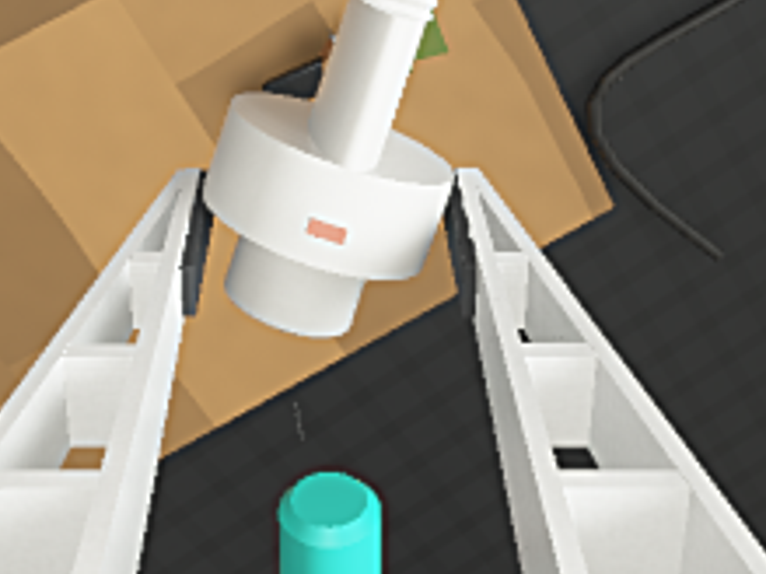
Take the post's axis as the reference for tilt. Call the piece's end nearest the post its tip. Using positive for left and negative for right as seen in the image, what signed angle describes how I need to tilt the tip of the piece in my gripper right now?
-19°
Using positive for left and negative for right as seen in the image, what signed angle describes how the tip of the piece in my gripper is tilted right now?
19°
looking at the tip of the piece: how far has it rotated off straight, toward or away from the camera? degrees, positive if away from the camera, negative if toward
-8°
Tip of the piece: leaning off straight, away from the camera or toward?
Toward
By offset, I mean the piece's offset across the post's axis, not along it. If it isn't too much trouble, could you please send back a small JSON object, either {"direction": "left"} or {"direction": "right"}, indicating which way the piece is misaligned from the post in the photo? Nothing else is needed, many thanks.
{"direction": "left"}
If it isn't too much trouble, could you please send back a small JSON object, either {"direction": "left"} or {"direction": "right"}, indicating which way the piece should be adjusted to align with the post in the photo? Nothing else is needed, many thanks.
{"direction": "right"}
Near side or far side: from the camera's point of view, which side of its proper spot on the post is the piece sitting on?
Far side
